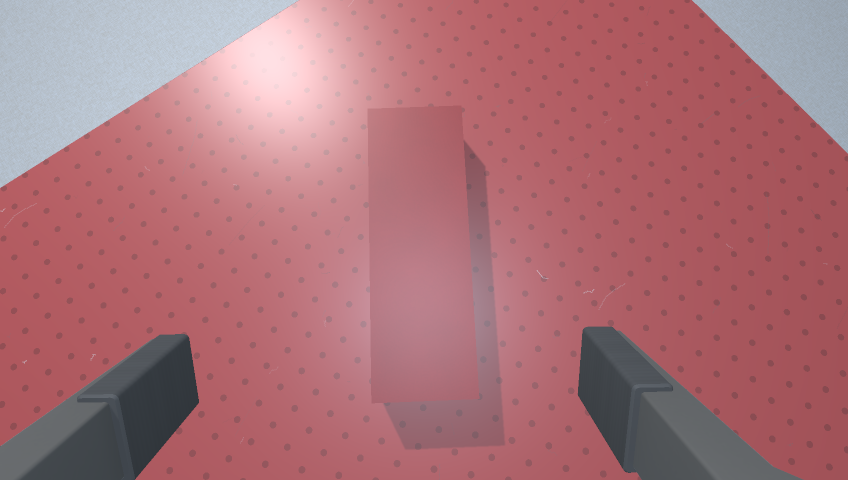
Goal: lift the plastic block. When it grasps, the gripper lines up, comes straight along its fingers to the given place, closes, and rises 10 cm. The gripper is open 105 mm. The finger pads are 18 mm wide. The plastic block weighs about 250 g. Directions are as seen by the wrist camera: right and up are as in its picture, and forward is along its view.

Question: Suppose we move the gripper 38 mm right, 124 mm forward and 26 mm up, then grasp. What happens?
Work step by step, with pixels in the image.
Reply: Open fingertips: (380, 256) and (567, 252)
Their height above the table: 21 mm
Way in: a finger hits the plastic block at (369, 284).
Answer: A finger hits the plastic block on the way in.

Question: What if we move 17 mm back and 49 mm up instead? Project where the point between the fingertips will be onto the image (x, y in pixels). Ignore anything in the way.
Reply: (381, 178)

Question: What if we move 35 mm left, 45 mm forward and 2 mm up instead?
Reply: (306, 325)
